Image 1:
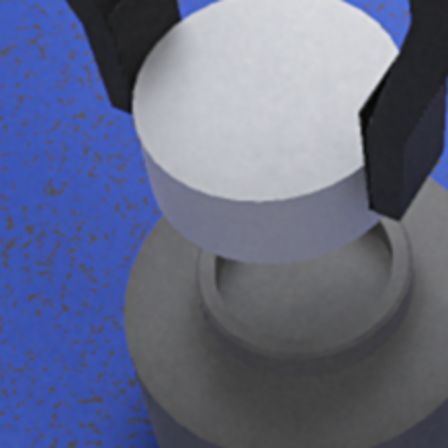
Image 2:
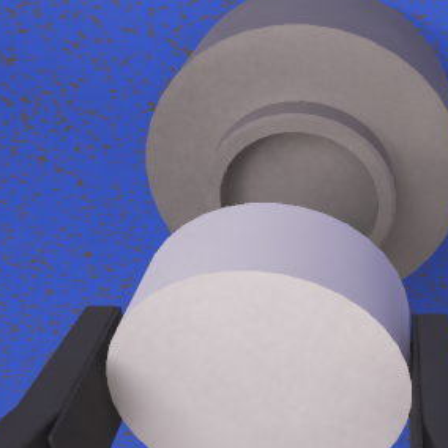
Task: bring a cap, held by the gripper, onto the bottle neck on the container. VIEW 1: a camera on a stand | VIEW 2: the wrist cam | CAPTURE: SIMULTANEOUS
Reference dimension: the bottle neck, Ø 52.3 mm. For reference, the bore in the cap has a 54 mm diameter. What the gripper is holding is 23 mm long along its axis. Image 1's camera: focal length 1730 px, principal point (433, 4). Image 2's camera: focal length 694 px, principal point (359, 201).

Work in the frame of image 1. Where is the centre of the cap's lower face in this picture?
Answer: (280, 155)

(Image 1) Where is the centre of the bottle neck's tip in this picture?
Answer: (303, 261)

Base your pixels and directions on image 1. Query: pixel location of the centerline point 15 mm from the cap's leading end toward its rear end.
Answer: (273, 112)

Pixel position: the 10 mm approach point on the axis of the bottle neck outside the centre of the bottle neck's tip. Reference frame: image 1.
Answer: (299, 237)

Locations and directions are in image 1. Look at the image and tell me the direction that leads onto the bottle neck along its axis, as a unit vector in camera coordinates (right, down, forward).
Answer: [0.04, 0.67, 0.74]

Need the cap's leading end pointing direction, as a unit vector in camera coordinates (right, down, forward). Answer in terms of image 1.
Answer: [0.04, 0.67, 0.74]

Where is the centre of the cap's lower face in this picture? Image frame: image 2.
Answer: (276, 315)

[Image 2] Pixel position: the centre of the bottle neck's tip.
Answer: (299, 204)

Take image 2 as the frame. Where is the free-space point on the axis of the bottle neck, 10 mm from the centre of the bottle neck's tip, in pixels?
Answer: (294, 223)

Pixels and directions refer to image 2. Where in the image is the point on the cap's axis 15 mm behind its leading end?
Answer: (265, 364)

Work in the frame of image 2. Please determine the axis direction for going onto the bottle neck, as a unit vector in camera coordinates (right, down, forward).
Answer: [0.04, -0.51, 0.86]

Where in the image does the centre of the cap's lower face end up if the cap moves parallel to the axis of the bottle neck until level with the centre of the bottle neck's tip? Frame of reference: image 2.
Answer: (299, 210)

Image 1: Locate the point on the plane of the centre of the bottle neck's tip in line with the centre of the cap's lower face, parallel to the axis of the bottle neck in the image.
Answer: (299, 267)

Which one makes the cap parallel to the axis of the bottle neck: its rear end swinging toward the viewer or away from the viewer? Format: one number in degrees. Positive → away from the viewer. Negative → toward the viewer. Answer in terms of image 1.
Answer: 0.0

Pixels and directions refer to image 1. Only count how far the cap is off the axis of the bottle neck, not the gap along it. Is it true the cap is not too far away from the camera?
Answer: Yes

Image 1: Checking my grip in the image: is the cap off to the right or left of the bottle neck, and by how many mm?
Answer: Left, 1 mm

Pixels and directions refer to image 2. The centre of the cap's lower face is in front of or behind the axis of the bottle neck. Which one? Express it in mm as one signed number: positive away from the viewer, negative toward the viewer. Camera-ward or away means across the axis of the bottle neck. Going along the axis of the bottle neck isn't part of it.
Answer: 2

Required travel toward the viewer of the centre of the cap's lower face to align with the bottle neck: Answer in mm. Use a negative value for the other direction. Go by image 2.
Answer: 2
